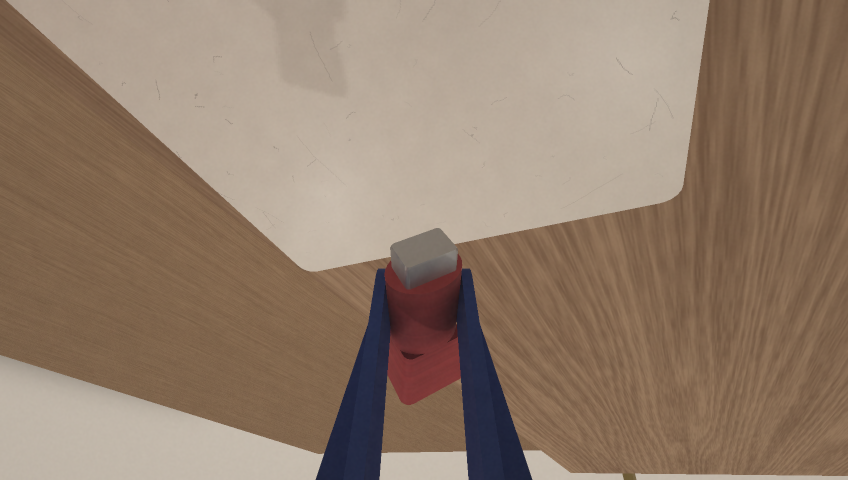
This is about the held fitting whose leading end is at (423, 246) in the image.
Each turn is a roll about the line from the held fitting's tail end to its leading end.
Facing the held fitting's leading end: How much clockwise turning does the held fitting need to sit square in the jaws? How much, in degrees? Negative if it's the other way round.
28.5
